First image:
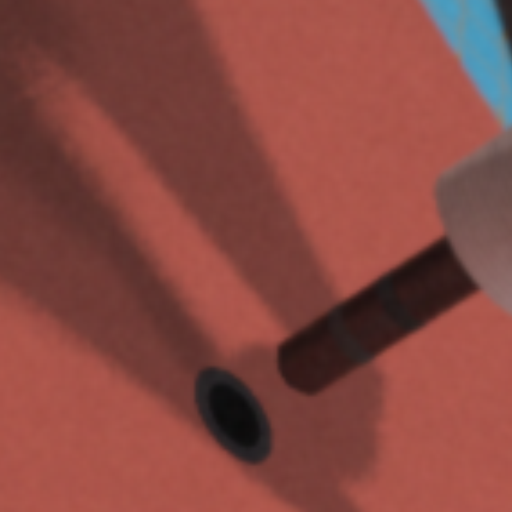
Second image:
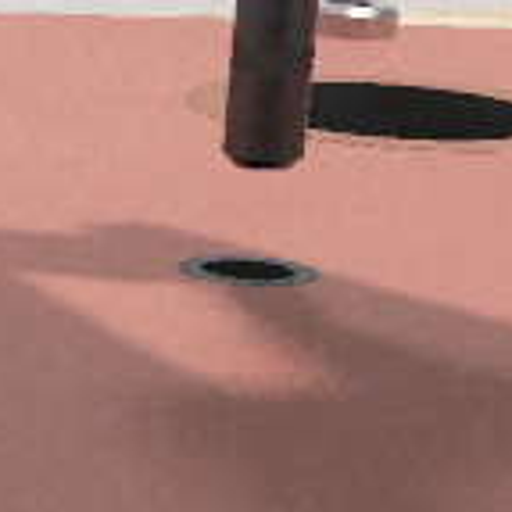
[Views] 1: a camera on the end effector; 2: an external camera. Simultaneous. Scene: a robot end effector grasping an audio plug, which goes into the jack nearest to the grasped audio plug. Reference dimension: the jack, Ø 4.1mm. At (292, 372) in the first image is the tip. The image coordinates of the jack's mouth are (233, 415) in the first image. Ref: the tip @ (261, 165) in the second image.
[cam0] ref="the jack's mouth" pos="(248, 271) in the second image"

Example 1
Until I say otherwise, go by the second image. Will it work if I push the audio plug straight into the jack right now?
Yes. It's lined up and straight, so slide it straight in.
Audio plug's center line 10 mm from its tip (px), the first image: (431, 282)
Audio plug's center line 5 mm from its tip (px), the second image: (273, 48)
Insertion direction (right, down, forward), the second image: [-0.05, 0.93, 0.36]
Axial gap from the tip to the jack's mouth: 0.0046 m
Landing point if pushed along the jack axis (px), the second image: (251, 272)
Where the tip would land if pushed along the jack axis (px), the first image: (230, 412)
